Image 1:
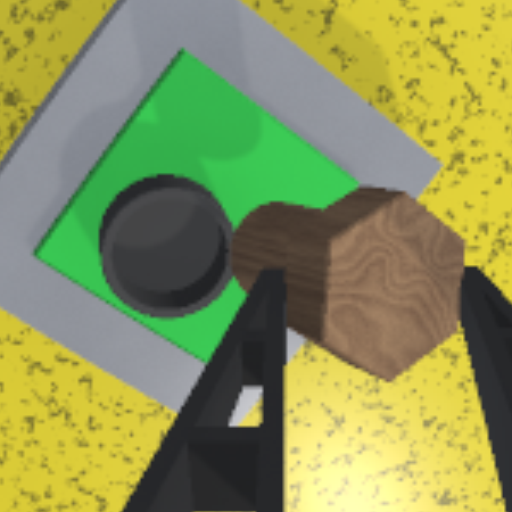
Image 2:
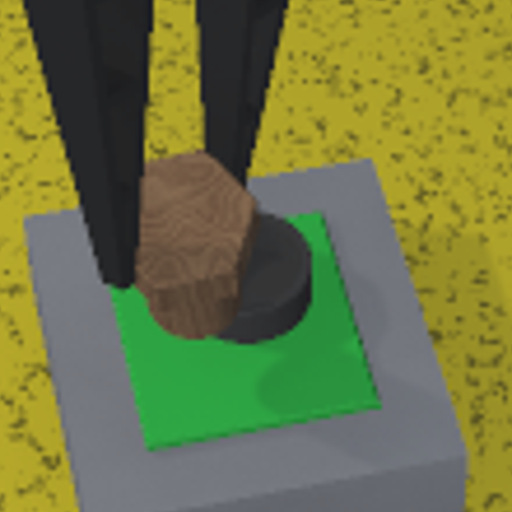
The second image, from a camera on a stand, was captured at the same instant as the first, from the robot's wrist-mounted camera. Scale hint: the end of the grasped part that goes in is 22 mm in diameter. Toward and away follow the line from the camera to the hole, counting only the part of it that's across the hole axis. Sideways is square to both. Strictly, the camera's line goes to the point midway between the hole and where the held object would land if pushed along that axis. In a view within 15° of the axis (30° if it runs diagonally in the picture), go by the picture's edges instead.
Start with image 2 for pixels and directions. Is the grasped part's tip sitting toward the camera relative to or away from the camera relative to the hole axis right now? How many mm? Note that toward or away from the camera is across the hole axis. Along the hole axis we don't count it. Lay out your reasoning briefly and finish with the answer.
Image 2: tip at [194, 294], hole at [246, 260]
Image 1: tip at [275, 251], hole at [170, 255]
Let g be the gap along the axis, d the offset away from image 2's camera, and s the offset to the right in image 2
s ≈ -12.4 mm
In image 2 it looks -7.6 mm out along the axis: 0.63 g + 0.78 d + 0.01 s = -7.6
In image 1 it looks 21.9 mm across the axis (right is positive): -0.9 d - 0.44 s = 21.9
Solving: g = 10.8 mm, d = -18.3 mm
Answer: toward, 18.3 mm
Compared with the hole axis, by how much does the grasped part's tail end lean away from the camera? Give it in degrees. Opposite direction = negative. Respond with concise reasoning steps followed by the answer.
If it were straight, the grasped part would be seen about 38° from end-on
It's seen about 21° from end-on
Its tail end leans 38 - 21 = 17° toward the camera, so its tip points away from the camera
Answer: -17
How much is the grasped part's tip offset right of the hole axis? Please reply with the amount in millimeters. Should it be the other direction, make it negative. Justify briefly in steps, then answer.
Tip at [194, 294], hole at [246, 260]
Gap along the axis ≈ 10.8 mm
Pushed straight in, it lands at [196, 323]
Its miss has a component of 52.8 px left
Scale that way ≈ 4.27 px/mm
Offset = 52.8 / 4.27 = 12.4 mm
Answer: -12.4
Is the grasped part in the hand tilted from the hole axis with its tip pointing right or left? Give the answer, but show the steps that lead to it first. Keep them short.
Tip at [194, 294]
30 mm back along its center line: [185, 245]
If it were straight, that would be at [190, 209]
The difference has a component of 6.1 px left
At about 4.58 px/mm, that's 6.1 / 4.58 = 1.3 mm
Its tail end leans asin(1.3 / 30) = 2° that way, so its tip points right
Answer: right
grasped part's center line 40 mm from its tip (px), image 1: [379, 283]
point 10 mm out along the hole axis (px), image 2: [245, 233]
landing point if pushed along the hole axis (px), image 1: [265, 236]
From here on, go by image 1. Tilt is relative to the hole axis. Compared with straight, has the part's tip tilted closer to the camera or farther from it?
Farther from the camera.
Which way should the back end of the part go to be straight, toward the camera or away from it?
Away from the camera, by 3°.
